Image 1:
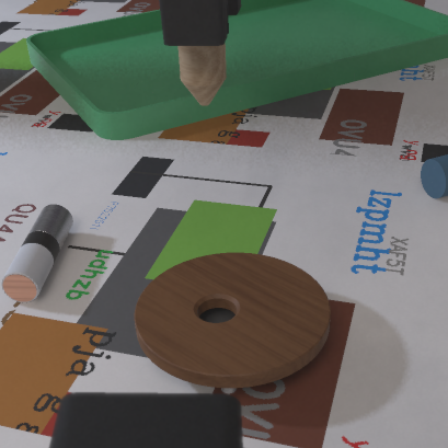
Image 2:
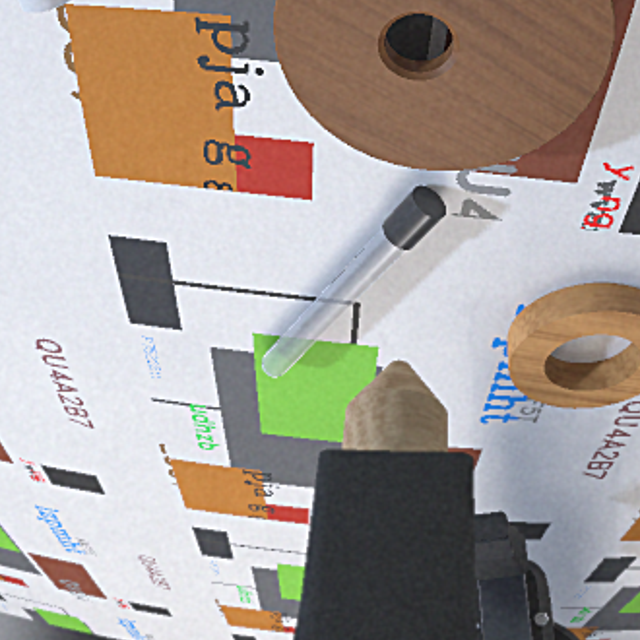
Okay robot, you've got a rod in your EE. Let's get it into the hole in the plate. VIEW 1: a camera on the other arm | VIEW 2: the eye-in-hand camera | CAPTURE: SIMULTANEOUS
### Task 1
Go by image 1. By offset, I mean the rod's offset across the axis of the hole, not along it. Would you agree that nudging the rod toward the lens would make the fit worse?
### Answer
Yes
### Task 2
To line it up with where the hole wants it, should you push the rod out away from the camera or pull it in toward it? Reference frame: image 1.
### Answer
Push out
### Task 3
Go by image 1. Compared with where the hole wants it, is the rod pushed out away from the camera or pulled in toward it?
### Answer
Pulled in
